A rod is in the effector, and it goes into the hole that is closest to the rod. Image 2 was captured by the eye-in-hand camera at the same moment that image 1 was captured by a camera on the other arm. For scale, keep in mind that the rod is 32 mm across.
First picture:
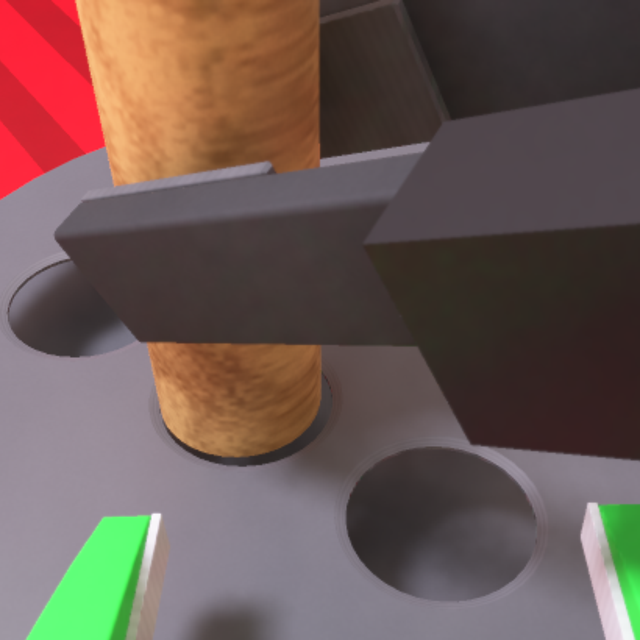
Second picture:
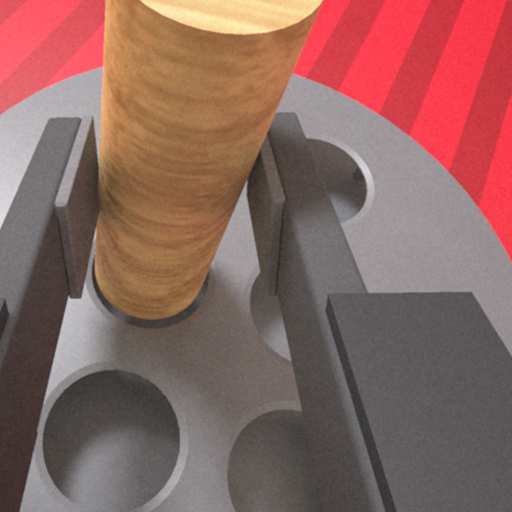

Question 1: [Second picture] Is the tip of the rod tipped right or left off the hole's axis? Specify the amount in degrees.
0°

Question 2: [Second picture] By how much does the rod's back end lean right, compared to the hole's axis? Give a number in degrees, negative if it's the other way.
0

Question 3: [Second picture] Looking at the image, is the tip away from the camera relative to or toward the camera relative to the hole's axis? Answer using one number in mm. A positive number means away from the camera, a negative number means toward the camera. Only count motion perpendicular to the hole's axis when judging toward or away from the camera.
+1.0

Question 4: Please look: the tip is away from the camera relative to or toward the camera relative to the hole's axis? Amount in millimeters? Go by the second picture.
Away, 1.0 mm

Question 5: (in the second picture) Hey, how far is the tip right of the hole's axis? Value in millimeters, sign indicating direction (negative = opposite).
-0.6
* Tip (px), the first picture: [240, 396]
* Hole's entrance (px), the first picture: [246, 397]
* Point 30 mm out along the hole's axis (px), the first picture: [234, 277]
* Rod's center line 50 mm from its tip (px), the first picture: [217, 172]
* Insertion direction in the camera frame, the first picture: [-0.02, 0.63, 0.77]
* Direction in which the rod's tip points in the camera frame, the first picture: [-0.02, 0.64, 0.77]
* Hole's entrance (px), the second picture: [151, 270]
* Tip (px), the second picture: [149, 267]
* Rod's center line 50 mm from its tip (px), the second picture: [172, 169]
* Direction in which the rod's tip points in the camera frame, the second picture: [-0.12, 0.51, 0.85]
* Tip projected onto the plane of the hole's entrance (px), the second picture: [149, 267]
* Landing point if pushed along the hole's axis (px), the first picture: [240, 396]
